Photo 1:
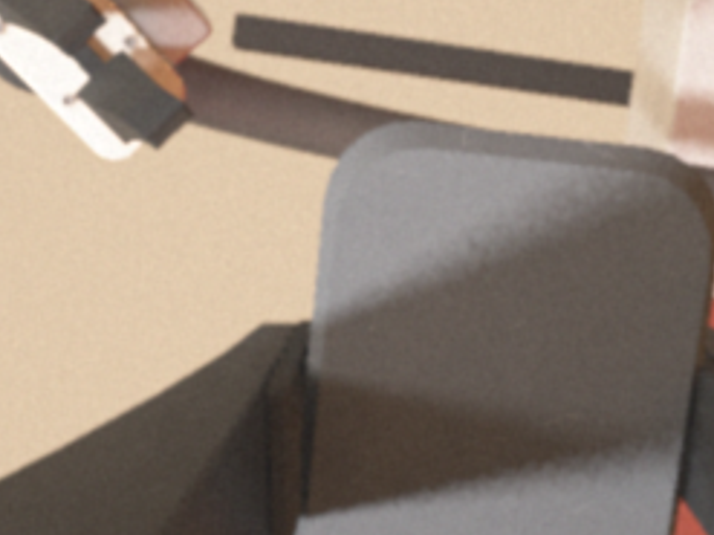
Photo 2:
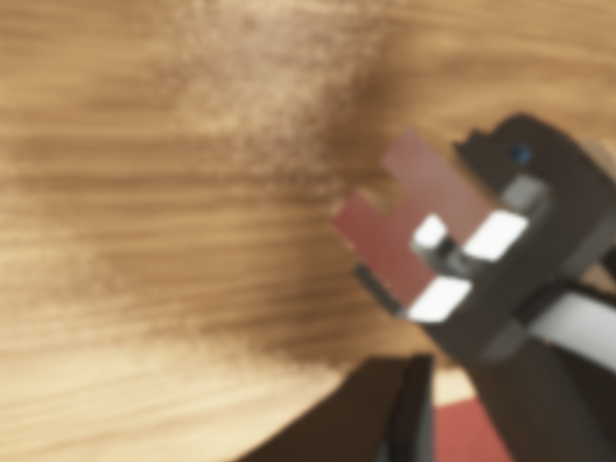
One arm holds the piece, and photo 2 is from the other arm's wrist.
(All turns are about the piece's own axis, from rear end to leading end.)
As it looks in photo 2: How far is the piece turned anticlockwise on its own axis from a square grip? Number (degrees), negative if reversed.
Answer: 6
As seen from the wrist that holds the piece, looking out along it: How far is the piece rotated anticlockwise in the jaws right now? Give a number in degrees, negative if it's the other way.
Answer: -6
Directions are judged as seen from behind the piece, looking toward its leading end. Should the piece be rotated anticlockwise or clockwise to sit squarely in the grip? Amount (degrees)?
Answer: 6 degrees anticlockwise
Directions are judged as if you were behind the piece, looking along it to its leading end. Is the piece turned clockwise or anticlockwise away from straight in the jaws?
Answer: clockwise
